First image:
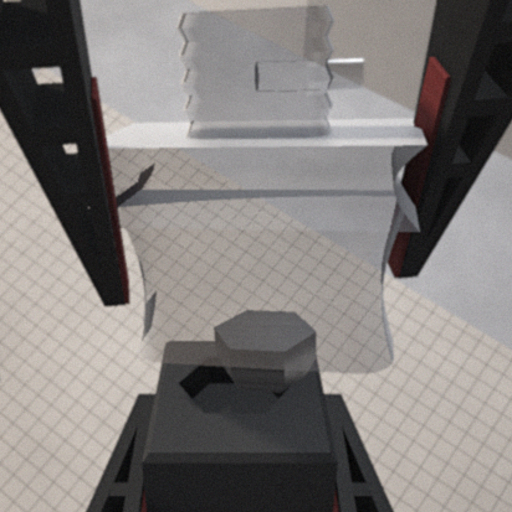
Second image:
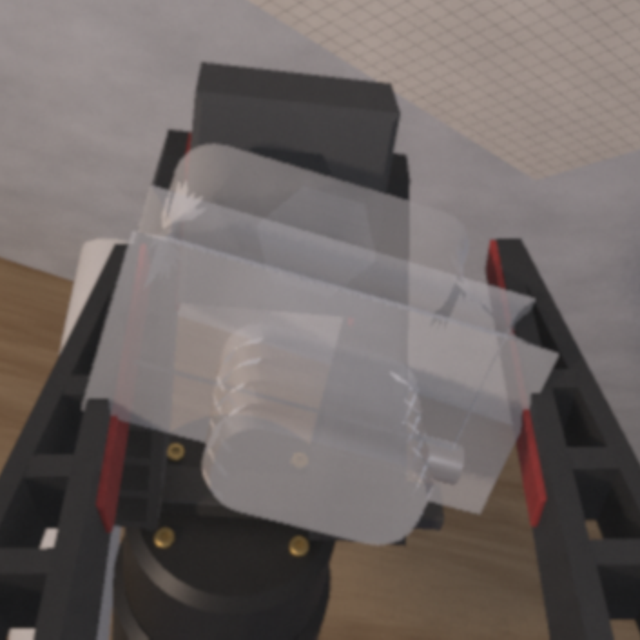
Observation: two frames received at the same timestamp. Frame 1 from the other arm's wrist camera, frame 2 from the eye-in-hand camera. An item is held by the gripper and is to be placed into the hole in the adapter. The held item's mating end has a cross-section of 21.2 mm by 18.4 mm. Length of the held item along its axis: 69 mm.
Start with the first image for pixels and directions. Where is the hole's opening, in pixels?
(235, 383)

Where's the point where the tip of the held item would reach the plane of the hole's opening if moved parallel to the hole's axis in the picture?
(265, 384)

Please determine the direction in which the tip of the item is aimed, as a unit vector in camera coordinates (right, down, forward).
[0.04, 0.89, 0.45]

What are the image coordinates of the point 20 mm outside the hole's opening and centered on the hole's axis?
(235, 299)

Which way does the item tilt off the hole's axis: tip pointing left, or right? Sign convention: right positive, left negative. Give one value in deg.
3

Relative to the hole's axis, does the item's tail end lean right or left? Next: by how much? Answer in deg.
left, 3 degrees

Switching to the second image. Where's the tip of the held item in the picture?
(316, 216)

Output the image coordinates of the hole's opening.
(280, 203)

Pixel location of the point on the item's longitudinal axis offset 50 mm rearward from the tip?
(317, 385)

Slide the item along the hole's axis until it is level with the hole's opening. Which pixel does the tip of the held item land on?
(315, 208)

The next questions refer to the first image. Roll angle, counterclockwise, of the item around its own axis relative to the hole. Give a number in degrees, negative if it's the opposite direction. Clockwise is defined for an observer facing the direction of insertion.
-11

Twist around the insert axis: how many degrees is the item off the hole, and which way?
11°, clockwise

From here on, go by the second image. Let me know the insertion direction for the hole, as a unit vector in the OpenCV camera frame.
[-0.05, -0.42, 0.90]

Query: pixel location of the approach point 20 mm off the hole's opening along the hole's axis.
(281, 263)

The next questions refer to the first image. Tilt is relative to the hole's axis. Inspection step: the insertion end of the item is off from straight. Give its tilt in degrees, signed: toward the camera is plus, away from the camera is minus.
3°

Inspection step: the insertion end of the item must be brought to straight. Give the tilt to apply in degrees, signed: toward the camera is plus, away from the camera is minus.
-3°

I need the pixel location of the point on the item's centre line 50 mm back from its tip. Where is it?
(258, 128)

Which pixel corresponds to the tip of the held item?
(265, 373)
